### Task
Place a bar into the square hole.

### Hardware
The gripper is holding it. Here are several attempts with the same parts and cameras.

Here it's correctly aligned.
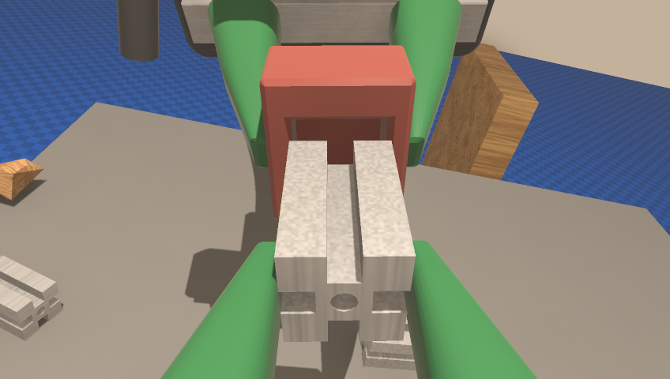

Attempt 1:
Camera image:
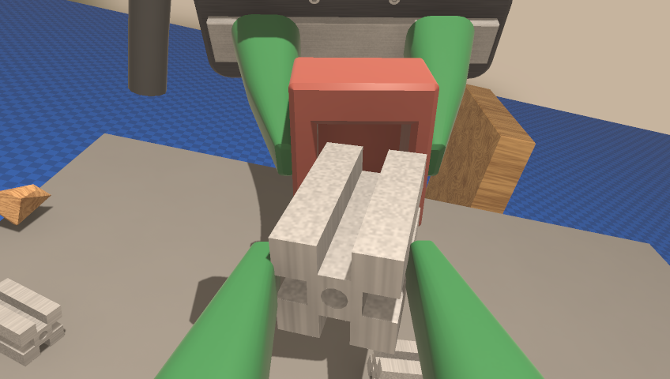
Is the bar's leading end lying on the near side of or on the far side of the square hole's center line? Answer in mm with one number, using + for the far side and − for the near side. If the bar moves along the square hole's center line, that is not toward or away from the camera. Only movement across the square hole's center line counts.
0.8
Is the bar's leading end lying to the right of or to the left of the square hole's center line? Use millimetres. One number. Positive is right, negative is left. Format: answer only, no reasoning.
2.6
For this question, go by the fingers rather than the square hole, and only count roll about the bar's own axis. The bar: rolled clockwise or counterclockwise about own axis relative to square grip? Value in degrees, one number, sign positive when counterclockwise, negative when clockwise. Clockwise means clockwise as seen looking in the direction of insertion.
0
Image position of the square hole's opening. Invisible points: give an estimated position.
[362, 168]
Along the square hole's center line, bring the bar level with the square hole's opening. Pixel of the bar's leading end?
[370, 169]

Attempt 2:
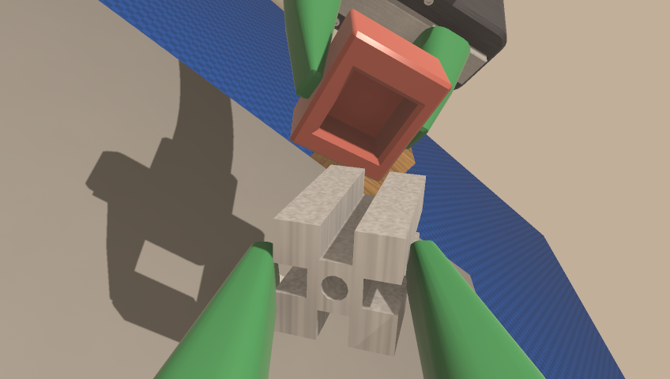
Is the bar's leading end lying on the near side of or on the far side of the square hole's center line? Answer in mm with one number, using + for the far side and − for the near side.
2.7
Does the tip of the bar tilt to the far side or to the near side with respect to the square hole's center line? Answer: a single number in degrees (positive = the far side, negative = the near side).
21
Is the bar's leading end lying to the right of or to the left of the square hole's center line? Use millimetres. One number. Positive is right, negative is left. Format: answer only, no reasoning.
-2.2
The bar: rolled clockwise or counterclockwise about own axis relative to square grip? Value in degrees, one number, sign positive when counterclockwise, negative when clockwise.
-3
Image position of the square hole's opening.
[367, 119]
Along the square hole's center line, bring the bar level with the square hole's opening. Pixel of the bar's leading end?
[363, 125]

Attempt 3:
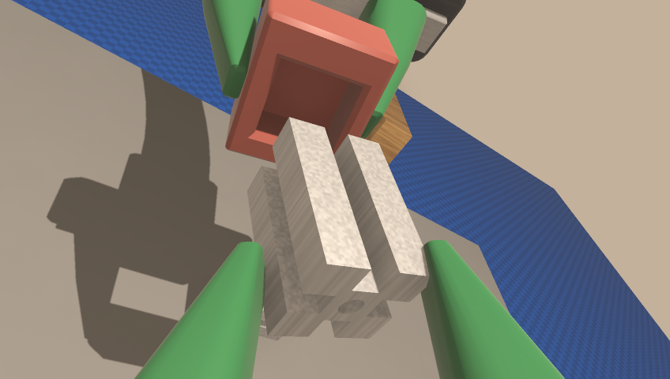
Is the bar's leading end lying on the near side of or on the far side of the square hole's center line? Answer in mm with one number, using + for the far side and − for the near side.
-0.2
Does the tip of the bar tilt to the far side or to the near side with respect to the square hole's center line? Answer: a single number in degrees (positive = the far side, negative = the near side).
-9
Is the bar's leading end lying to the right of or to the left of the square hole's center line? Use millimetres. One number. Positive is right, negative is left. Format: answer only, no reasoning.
-0.1
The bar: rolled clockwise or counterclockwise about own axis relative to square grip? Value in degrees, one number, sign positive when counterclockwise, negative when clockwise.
-30
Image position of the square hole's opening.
[308, 112]
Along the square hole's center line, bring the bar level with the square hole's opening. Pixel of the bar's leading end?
[307, 112]

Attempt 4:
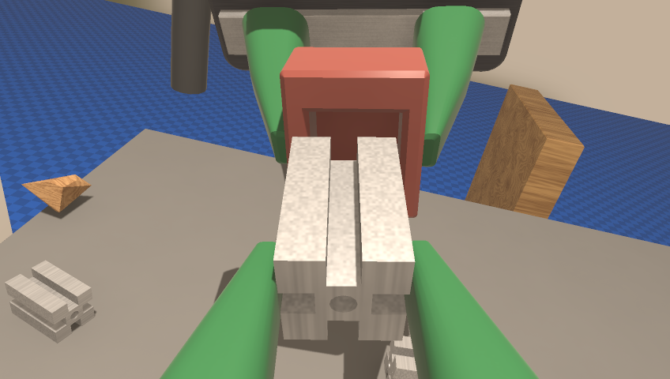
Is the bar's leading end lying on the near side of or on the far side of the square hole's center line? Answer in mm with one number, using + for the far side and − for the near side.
-0.5
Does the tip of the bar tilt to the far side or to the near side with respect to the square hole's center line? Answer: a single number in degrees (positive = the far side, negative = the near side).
-8
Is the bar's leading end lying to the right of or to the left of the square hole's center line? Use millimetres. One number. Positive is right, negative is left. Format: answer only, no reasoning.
-3.0
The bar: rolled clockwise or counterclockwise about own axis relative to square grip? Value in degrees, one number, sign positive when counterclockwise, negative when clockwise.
0
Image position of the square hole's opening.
[355, 156]
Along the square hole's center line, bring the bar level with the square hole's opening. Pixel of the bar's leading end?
[346, 154]

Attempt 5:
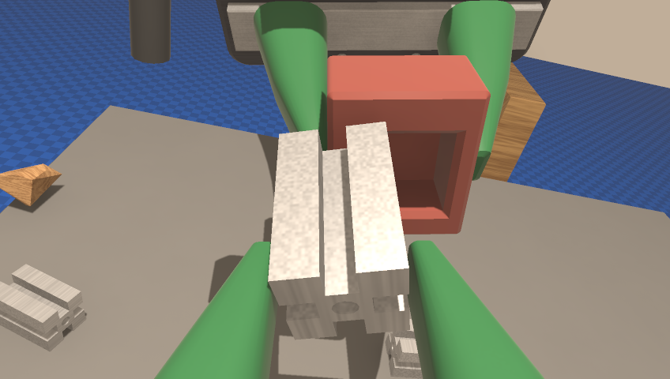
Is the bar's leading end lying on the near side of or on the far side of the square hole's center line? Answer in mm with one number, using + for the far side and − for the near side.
-10.3
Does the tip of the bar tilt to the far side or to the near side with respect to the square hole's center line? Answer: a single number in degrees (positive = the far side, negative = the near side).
-11
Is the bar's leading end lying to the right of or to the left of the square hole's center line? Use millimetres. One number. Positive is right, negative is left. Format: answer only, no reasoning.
-19.3
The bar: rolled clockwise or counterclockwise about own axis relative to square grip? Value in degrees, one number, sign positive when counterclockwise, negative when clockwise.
7
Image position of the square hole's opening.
[403, 178]
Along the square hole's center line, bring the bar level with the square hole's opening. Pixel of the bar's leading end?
[338, 159]

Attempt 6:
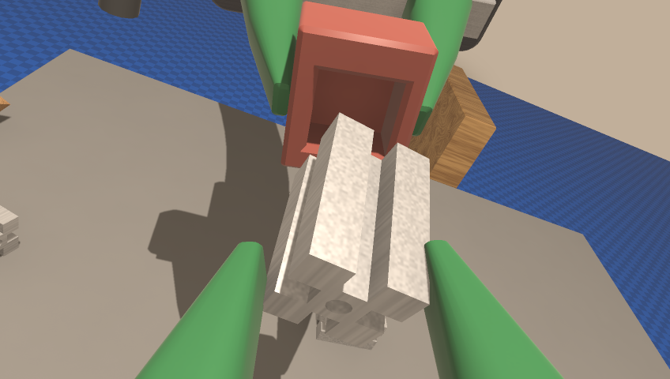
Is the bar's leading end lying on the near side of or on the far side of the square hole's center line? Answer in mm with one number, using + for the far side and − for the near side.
-0.1
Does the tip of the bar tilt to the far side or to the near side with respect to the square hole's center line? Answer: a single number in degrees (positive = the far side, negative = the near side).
-9
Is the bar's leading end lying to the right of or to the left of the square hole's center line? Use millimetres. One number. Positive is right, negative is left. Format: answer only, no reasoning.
0.0
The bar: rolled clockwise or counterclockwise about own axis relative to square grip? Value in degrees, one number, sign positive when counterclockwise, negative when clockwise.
-28
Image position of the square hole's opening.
[354, 118]
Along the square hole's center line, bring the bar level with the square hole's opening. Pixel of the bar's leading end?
[354, 118]

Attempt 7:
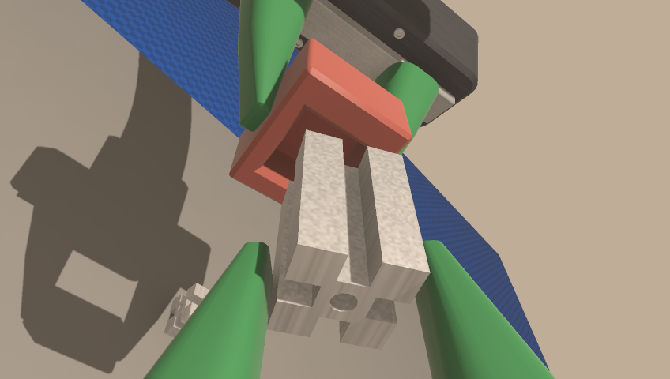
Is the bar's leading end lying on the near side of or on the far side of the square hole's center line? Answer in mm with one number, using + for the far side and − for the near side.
-11.0
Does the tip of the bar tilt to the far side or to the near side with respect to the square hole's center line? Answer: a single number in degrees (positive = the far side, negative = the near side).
0
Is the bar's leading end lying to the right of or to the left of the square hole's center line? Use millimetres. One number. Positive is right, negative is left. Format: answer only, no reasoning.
7.6
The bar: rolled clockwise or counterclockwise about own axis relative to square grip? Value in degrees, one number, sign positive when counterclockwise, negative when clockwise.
-18
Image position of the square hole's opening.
[317, 162]
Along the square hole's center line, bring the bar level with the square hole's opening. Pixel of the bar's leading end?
[337, 137]
